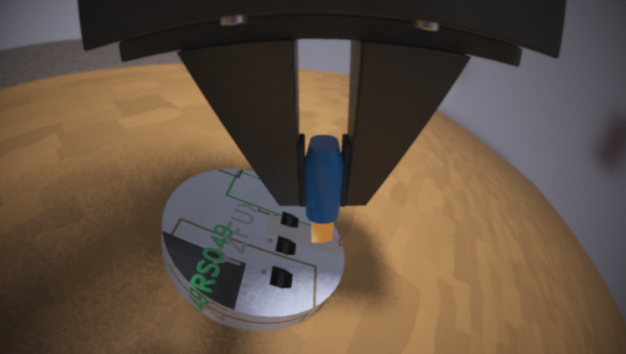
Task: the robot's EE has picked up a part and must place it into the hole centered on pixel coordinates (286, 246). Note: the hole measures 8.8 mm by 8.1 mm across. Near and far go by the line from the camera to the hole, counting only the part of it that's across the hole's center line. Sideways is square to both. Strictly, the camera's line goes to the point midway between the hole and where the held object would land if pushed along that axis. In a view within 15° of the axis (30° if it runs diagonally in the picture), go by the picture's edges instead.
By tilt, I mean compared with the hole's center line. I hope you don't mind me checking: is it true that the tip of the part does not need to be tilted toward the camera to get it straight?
No

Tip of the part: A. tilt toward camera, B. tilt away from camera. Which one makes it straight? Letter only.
A

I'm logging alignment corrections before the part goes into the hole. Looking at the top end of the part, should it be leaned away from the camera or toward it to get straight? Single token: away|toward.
away

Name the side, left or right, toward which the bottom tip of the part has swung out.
right

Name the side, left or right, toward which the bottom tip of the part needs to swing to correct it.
left

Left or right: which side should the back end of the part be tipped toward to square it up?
Right

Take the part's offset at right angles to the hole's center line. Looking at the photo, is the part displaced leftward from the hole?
No

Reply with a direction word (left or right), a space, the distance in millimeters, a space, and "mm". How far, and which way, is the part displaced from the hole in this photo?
right 9 mm
